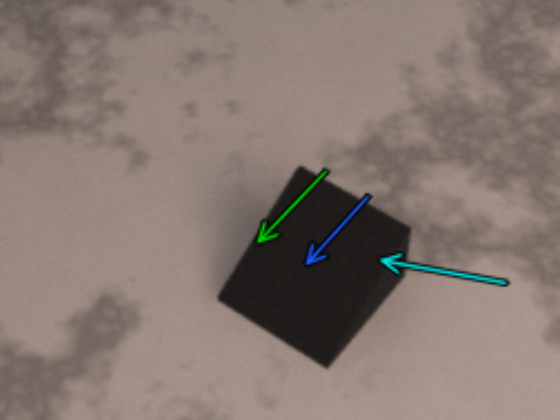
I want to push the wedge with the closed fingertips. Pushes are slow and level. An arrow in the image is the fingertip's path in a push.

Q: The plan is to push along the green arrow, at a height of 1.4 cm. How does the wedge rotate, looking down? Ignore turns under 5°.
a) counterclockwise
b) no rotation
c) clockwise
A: a
